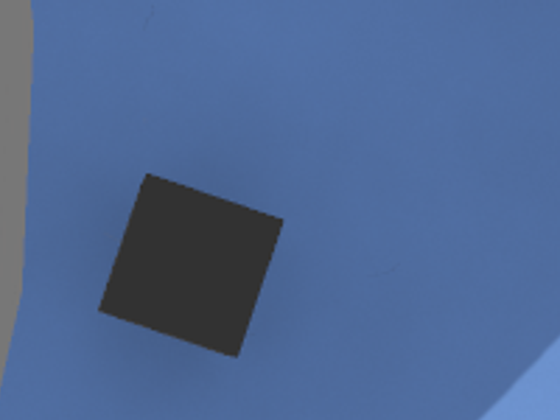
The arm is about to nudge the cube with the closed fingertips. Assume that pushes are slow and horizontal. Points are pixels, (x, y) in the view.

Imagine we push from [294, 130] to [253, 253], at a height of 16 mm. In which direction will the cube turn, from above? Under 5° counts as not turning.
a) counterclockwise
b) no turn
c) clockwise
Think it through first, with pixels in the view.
In the view, it goes mostly down.
The center of mass is at [187, 267].
The push's line passes right of the center of mass.
Pushing down, right of the center of mass, turns it clockwise.
Answer: c
